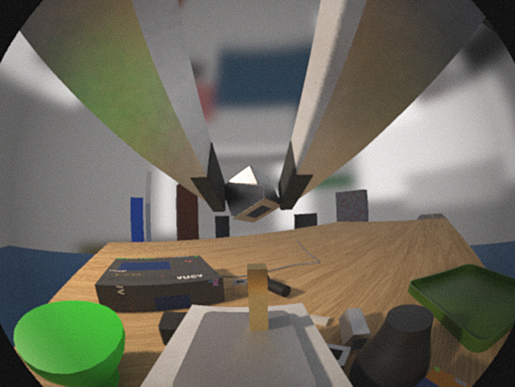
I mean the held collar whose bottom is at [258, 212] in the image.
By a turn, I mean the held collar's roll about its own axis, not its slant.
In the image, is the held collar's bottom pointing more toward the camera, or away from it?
toward
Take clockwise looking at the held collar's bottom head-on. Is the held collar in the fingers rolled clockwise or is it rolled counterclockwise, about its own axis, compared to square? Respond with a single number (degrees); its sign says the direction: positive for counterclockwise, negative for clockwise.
34
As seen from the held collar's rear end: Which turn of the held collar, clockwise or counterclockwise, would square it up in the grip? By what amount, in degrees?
counterclockwise, 34°
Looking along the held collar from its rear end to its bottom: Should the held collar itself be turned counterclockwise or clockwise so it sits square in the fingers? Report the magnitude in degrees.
counterclockwise, 34°
